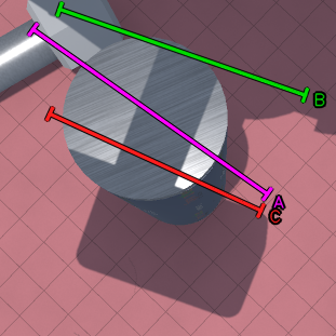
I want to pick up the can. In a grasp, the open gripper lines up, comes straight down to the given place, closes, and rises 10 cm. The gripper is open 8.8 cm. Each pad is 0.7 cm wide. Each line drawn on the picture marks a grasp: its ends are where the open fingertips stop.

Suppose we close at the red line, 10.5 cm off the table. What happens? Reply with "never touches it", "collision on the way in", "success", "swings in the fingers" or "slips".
success
